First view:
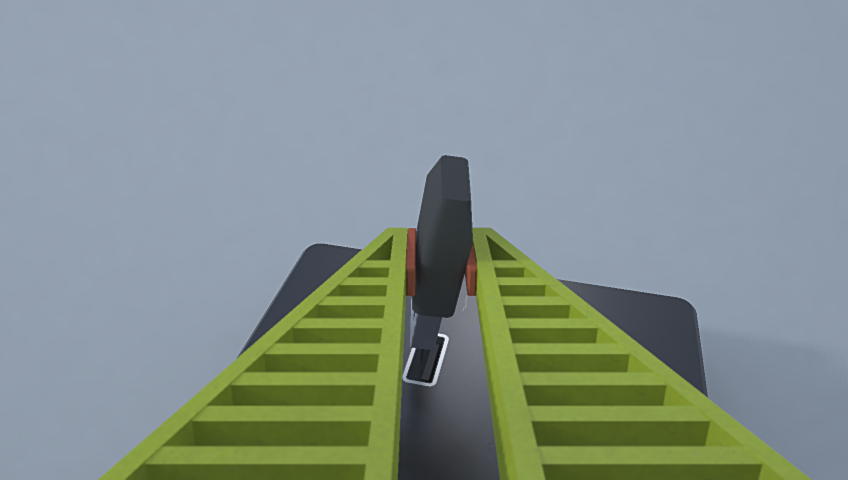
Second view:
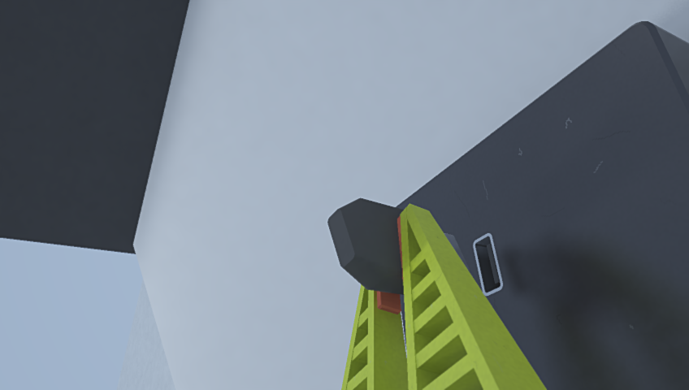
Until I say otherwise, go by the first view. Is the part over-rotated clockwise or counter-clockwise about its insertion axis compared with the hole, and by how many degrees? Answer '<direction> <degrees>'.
counter-clockwise 13.2
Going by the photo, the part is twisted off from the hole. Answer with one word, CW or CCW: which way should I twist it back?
CW
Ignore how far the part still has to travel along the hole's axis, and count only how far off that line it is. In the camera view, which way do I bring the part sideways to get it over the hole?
To the right
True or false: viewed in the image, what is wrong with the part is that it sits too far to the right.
False
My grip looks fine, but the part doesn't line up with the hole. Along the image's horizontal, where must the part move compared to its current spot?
To the right of it.
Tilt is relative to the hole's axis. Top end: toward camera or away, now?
toward
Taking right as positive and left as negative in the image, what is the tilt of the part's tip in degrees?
-8.2°
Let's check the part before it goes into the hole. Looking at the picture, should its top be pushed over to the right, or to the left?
Left
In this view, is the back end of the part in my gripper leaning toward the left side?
No
